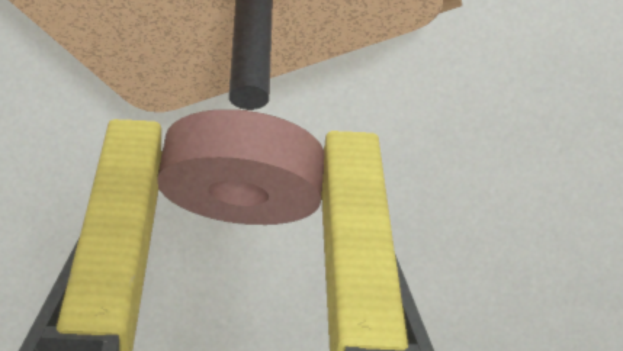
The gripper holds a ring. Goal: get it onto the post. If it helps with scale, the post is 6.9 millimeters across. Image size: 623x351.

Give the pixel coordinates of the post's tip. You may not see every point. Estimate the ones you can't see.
[249, 98]
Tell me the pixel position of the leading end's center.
[244, 147]
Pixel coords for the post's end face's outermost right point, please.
[269, 99]
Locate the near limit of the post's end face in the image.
[249, 85]
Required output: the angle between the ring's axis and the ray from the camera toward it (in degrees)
64°
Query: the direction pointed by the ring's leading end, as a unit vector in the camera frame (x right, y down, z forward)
[0.12, -0.84, 0.53]
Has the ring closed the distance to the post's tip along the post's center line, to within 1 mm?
No
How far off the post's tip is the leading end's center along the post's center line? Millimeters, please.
12.9 mm
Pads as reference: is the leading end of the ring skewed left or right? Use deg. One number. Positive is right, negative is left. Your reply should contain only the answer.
4
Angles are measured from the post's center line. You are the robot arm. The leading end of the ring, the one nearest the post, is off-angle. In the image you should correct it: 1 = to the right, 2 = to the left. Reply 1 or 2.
2
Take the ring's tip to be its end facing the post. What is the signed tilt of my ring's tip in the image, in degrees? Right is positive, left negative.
4°
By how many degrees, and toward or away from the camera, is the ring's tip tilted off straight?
7 degrees, toward the camera.
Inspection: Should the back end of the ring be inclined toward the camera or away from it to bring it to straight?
The back end should be inclined 7° toward the camera.
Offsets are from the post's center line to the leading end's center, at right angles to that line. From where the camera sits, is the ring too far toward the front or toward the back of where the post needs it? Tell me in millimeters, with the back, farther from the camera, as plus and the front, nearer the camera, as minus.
-4.8 mm
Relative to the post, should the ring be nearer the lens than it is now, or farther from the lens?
Farther
